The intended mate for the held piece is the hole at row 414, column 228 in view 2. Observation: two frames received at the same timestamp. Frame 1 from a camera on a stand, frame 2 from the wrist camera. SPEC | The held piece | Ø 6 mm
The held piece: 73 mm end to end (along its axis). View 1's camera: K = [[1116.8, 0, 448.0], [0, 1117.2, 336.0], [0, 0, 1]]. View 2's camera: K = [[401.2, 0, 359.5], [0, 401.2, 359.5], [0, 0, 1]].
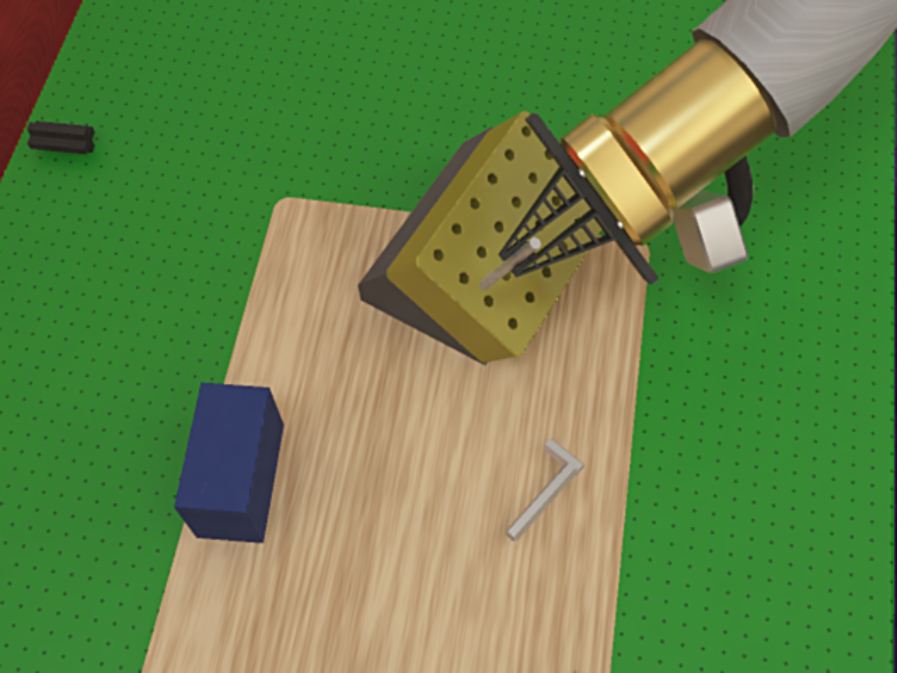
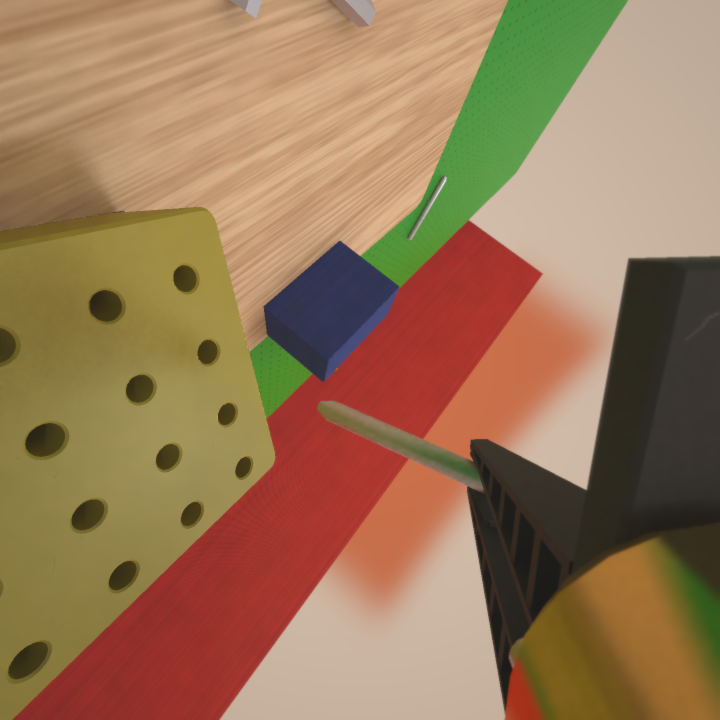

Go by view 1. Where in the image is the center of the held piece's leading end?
(481, 287)
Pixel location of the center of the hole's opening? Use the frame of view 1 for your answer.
(464, 278)
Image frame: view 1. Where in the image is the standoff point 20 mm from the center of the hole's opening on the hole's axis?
(481, 272)
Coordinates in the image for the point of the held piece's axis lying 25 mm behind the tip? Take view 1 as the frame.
(498, 273)
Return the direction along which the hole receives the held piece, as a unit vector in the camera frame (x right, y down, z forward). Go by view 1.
[-0.48, 0.12, 0.87]
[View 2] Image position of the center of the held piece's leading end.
(320, 405)
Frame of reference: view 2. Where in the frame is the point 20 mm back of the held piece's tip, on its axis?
(380, 433)
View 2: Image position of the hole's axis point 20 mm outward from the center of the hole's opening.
(278, 428)
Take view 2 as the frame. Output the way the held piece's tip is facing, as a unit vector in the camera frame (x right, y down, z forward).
[-0.85, -0.32, 0.41]
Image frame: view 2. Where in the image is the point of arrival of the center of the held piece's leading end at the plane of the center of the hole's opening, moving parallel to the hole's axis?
(250, 389)
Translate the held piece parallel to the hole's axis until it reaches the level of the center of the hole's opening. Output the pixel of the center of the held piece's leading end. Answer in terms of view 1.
(458, 294)
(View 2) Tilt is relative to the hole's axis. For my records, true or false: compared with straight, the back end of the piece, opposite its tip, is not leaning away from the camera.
False
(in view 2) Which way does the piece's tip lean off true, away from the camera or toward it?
Toward
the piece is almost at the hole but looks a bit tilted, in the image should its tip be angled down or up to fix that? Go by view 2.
its tip should be angled down.
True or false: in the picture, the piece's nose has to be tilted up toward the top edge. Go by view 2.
False
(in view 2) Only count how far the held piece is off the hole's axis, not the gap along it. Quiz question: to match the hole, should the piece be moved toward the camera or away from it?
Toward it
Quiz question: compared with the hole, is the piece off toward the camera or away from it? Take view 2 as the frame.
Away from it
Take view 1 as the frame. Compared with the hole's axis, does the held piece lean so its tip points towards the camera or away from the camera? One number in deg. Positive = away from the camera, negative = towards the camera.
4
